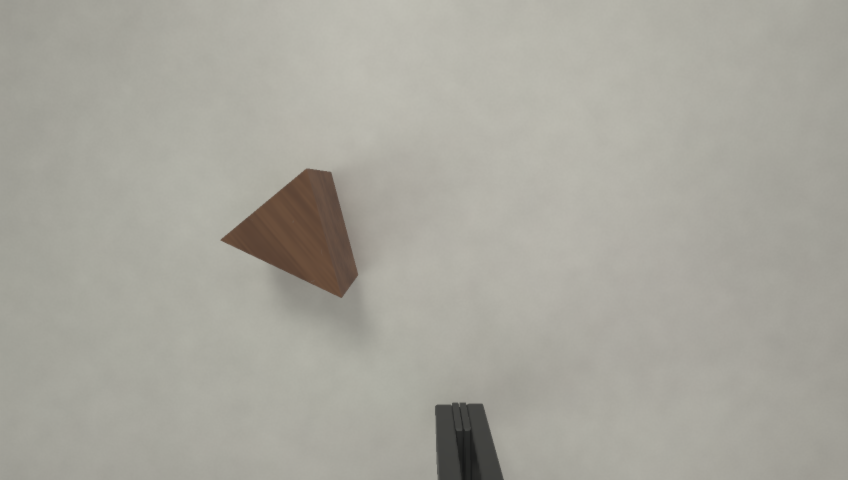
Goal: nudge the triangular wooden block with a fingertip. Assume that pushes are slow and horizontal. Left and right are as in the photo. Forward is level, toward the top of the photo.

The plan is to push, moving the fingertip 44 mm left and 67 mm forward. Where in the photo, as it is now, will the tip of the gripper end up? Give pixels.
(324, 234)

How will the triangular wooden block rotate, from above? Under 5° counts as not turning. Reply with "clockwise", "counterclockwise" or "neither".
counterclockwise

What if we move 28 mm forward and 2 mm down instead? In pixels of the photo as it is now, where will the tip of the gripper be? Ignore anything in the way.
(459, 347)

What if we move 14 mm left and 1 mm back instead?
(418, 433)

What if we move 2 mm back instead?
(459, 435)
